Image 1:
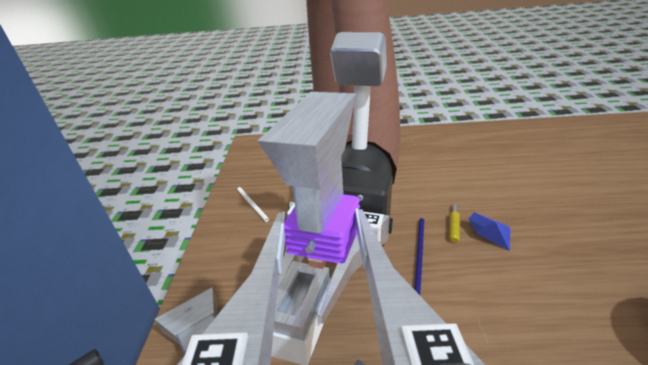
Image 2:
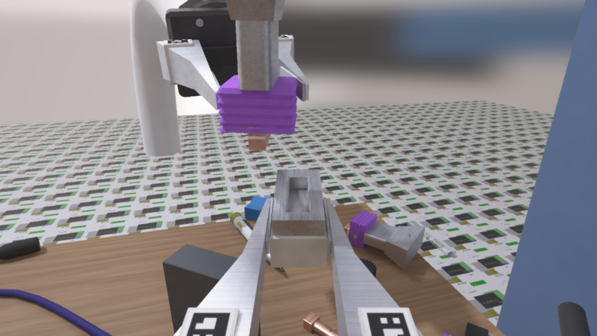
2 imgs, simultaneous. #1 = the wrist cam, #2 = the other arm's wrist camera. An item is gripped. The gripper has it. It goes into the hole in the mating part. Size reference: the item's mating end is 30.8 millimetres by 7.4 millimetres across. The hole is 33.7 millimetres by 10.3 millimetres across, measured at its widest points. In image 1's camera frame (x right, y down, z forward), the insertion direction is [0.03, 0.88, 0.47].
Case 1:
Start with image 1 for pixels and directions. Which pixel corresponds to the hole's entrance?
(297, 290)
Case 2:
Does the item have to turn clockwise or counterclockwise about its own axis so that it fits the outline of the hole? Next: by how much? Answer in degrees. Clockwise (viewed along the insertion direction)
counterclockwise, 2°
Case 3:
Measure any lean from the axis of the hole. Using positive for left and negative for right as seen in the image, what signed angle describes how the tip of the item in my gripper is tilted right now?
-3°
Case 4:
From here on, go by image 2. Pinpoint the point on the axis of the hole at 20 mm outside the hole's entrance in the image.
(298, 158)
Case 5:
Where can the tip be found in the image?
(261, 139)
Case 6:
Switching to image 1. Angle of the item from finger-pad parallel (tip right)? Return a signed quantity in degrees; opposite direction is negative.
3
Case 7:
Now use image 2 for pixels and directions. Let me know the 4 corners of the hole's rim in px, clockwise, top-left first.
(289, 175), (307, 175), (309, 210), (287, 210)
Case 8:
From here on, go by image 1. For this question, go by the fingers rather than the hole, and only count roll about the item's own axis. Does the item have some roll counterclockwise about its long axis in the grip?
no
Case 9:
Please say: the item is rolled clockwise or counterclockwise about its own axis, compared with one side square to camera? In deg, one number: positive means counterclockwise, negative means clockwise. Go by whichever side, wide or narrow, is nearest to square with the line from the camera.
-23
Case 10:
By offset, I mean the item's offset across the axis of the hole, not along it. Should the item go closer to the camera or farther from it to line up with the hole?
Farther
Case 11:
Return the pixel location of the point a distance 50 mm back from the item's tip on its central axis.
(318, 170)
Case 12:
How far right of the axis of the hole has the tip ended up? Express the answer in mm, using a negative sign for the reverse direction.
17.6
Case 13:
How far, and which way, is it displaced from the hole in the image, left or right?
17.6 mm right
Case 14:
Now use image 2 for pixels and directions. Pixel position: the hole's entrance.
(298, 191)
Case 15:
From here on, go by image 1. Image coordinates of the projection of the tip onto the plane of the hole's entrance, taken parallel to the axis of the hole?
(327, 292)
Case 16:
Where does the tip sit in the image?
(325, 249)
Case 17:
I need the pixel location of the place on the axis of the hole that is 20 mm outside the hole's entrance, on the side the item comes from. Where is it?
(295, 264)
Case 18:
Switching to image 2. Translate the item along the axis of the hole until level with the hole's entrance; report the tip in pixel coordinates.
(265, 195)
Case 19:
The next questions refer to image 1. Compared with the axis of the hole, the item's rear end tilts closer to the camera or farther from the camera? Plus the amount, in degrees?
closer, 3°
